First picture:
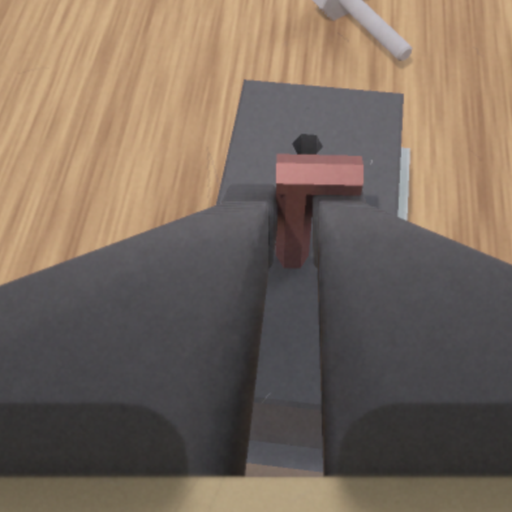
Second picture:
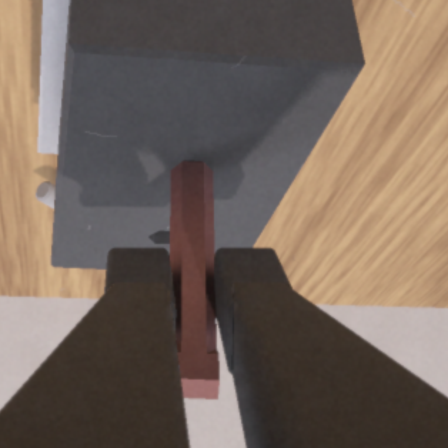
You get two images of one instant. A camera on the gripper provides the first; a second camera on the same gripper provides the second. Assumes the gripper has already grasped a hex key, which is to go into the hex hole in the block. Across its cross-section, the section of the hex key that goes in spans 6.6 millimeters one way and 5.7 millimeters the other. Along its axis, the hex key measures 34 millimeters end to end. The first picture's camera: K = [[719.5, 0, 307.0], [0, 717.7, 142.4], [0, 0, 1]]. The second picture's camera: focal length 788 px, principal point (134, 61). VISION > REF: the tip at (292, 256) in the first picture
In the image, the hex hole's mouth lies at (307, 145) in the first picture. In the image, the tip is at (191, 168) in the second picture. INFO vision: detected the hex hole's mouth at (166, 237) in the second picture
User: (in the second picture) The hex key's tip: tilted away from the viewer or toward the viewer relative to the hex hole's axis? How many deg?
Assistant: away, 1°
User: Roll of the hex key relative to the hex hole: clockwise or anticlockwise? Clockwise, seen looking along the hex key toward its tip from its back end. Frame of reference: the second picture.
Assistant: anticlockwise
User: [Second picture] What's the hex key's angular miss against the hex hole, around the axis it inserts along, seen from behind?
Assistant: 7 degrees counterclockwise
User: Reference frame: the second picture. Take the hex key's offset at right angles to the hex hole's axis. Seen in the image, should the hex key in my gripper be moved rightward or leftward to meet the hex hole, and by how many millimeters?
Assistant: Leftward, 5 mm
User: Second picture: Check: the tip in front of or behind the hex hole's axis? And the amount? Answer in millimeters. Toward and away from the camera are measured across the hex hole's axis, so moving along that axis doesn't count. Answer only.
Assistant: in front, 28 mm
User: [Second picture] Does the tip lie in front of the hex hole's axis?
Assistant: yes
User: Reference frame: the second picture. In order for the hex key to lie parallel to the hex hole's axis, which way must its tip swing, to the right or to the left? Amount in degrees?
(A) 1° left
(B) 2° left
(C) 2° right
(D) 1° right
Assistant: B
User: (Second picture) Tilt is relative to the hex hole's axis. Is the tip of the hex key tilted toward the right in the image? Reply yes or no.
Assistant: yes
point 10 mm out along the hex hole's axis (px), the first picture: (307, 117)
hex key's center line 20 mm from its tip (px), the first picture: (294, 206)
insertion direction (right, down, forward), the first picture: [0.00, 0.59, 0.81]
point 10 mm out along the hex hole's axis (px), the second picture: (167, 290)
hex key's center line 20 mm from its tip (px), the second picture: (192, 292)
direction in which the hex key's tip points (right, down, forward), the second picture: [0.04, -0.80, 0.60]
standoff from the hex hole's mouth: 0 mm
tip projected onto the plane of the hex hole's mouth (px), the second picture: (191, 167)
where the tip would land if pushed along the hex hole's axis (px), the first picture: (292, 256)
